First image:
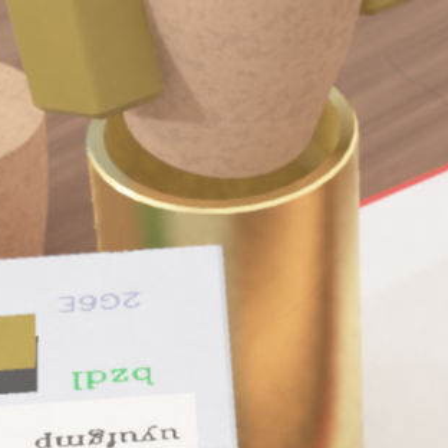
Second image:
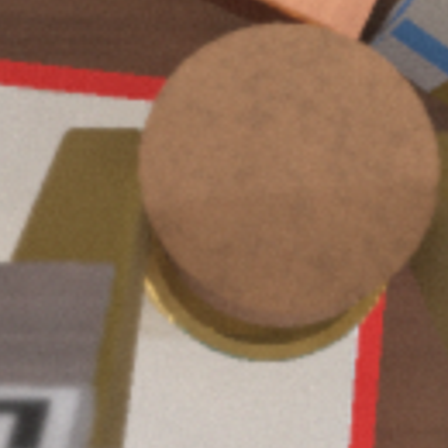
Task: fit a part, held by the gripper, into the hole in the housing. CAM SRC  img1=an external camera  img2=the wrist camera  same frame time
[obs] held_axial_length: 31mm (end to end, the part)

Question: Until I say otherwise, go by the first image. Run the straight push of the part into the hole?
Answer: No. Swing the part's tail end 9.2° to the left and 6.5° away from the viewer, pivoting on its leading end. Then slide it straight in.
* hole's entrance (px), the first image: [221, 129]
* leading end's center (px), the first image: [218, 113]
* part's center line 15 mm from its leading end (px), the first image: [231, 21]
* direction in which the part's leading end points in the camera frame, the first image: [-0.13, 0.65, 0.75]
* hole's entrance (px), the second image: [268, 226]
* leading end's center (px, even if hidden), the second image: [272, 227]
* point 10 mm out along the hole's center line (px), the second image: [278, 223]
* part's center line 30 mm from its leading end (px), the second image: [288, 165]
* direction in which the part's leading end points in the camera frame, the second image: [-0.03, 0.32, 0.95]
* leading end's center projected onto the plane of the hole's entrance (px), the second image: [270, 228]
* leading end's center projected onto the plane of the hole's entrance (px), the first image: [219, 129]

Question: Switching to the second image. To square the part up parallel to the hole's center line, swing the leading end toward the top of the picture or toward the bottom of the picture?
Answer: up

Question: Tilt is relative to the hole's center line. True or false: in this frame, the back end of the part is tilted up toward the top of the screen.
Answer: True
